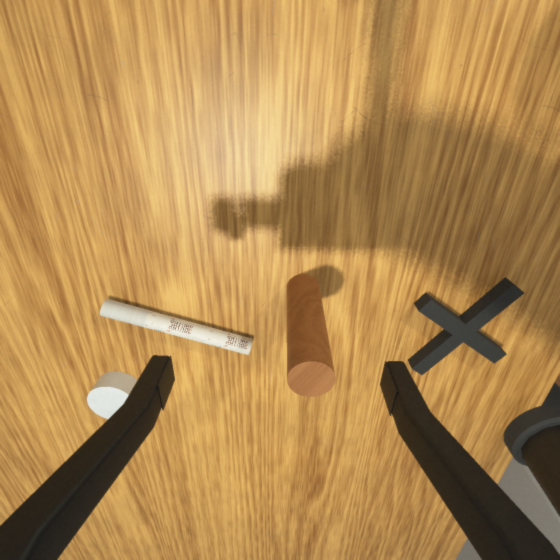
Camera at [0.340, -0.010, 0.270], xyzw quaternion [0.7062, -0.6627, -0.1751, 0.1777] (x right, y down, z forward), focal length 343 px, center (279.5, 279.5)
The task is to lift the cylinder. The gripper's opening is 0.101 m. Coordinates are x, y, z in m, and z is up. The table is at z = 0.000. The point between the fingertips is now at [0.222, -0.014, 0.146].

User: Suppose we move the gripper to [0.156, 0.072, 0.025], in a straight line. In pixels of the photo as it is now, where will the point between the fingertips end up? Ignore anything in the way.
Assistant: [178, 322]

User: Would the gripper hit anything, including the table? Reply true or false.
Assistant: true
